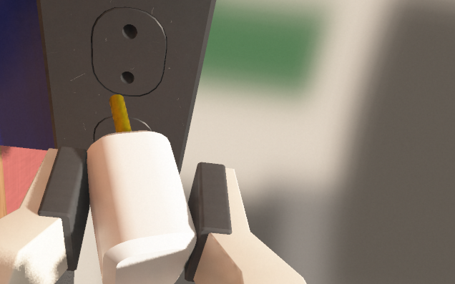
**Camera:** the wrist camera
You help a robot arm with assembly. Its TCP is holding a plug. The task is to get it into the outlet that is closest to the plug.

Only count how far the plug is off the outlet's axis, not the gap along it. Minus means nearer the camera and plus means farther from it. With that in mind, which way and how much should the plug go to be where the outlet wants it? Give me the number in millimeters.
+1.4 mm
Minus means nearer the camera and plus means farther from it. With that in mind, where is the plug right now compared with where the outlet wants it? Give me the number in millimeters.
-1.4 mm
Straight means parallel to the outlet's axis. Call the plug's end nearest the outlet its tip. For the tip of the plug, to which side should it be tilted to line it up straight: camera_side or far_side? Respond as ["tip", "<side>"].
["tip", "far_side"]
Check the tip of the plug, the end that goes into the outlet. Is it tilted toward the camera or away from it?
Toward the camera
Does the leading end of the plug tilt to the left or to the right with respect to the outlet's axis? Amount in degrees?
18° left
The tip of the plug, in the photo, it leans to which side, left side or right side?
left
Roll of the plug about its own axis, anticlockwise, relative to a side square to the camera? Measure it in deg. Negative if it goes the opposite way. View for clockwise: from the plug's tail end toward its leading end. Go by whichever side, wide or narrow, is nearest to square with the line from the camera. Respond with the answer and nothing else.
-10
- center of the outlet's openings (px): (128, 55)
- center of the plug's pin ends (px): (115, 120)
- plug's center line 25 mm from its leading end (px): (130, 187)
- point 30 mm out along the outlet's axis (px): (120, 99)
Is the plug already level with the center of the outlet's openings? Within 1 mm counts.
no
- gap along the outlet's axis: 4.40 cm
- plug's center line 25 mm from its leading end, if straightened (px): (104, 176)
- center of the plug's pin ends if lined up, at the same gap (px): (115, 124)
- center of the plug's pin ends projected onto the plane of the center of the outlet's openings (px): (128, 52)
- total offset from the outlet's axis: 0.14 cm
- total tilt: 20°
